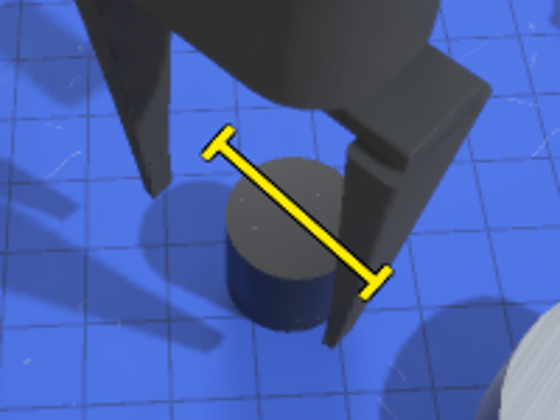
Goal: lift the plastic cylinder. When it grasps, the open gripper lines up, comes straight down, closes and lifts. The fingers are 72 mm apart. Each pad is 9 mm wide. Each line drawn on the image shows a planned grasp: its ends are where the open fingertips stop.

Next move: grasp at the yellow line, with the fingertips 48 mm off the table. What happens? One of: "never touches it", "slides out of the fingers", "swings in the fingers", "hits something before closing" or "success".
never touches it
